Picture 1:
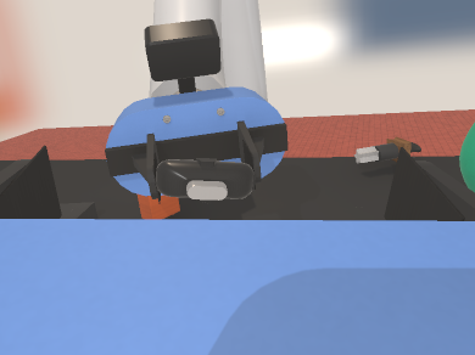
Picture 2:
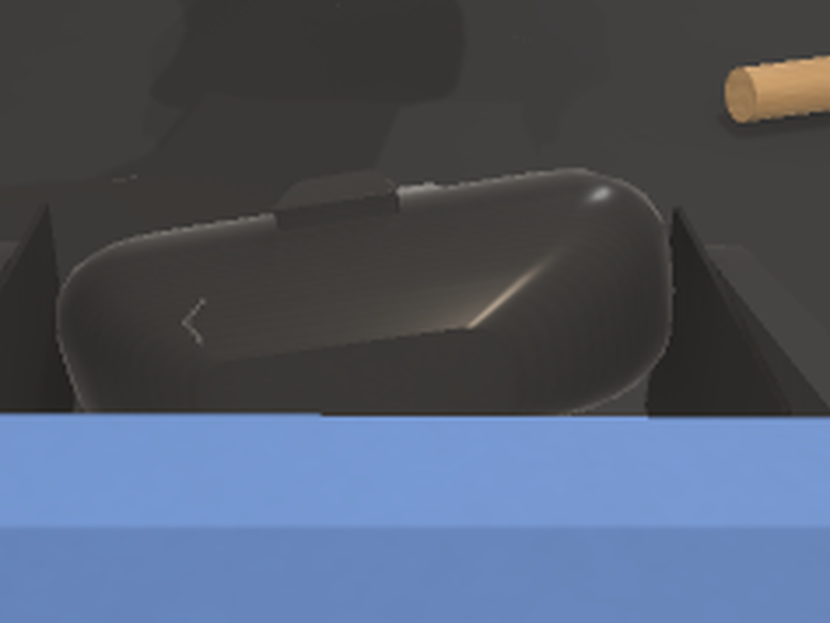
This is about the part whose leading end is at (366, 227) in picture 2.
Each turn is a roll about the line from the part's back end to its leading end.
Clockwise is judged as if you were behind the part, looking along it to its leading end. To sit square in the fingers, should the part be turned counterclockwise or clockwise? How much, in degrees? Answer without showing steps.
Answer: 11 deg clockwise
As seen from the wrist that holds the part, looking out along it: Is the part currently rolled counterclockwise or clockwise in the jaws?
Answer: Counterclockwise
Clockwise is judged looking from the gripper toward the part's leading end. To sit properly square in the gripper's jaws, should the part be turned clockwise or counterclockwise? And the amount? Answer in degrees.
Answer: 11 deg clockwise
